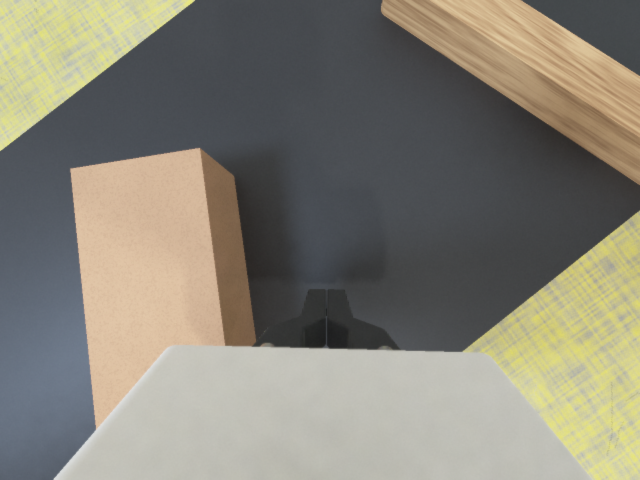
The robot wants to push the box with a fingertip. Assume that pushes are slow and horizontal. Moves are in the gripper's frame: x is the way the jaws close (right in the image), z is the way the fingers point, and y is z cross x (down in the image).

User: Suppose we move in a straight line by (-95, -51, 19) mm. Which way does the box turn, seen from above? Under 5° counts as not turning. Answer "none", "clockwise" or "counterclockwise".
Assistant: counterclockwise
